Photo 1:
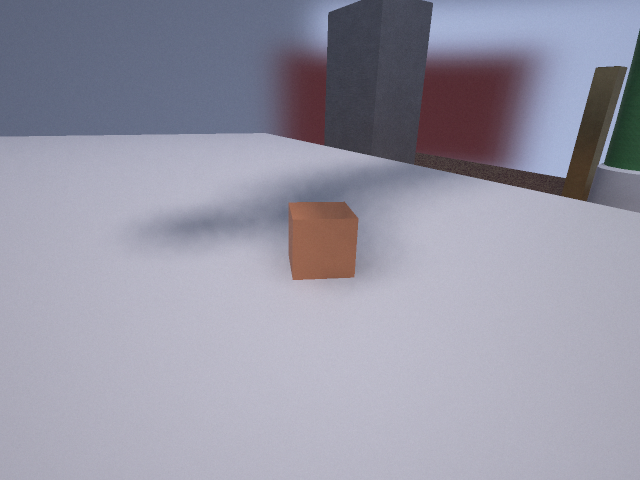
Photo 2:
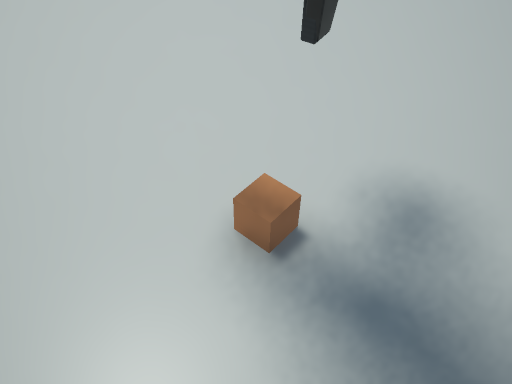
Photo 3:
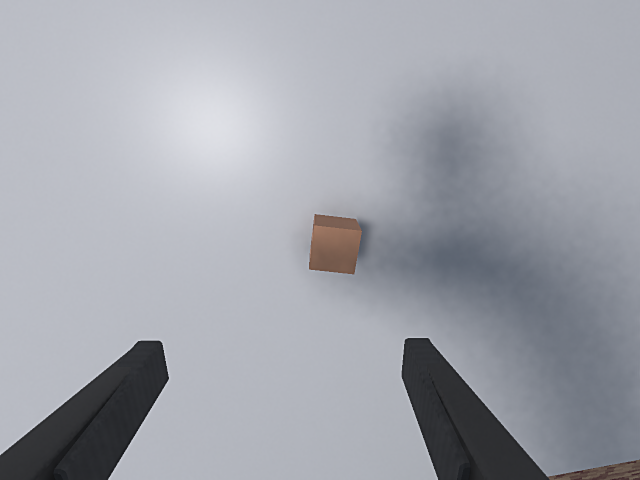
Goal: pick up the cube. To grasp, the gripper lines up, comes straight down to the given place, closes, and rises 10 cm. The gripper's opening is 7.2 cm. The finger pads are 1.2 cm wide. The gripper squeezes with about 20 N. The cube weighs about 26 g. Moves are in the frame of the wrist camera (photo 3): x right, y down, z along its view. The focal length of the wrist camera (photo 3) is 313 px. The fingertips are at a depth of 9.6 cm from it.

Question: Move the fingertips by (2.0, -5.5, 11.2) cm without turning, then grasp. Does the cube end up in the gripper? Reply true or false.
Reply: false

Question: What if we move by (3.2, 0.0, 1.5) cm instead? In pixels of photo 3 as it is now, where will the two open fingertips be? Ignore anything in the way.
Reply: (278, 344) and (482, 341)

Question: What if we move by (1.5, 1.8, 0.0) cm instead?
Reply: (214, 420) and (449, 417)

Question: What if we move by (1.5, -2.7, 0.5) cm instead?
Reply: (219, 270) and (444, 269)

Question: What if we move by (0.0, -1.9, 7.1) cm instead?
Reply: (231, 272) and (367, 271)

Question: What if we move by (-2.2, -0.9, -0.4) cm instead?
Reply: (85, 335) and (331, 333)

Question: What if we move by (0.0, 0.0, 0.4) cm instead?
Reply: (172, 355) and (399, 353)

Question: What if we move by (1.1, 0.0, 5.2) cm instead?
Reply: (244, 317) and (397, 316)

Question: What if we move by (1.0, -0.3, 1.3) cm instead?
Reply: (212, 336) and (419, 334)
